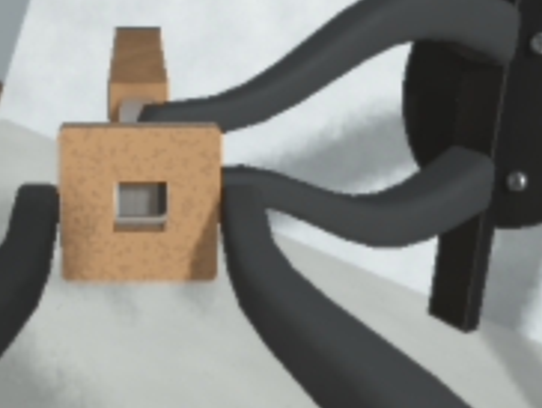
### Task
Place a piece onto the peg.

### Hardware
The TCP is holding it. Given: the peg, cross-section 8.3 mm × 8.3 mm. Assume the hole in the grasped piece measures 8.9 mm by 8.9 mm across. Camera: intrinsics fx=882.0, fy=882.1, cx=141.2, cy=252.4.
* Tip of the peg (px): (138,196)
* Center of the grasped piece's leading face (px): (139,197)
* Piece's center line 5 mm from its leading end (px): (139,206)
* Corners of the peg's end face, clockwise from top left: (119,177), (158,177), (157,214), (119,214)
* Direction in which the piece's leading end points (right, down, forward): [-0.01, -0.35, 0.94]
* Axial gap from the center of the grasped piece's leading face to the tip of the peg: 5.6 mm
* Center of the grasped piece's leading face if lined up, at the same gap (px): (138,207)
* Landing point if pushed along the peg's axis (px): (138,187)

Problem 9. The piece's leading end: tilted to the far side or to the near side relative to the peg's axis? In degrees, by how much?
Far side, 3°

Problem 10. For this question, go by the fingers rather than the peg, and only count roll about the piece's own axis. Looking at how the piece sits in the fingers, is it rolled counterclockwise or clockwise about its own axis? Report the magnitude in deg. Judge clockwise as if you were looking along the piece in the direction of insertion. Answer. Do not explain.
0°

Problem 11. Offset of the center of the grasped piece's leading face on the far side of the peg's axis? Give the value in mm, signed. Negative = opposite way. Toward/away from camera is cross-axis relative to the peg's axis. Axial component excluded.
-1.7

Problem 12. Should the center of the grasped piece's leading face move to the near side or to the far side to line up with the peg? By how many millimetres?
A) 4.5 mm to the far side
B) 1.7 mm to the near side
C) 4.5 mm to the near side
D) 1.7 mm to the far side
D
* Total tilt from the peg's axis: 3°
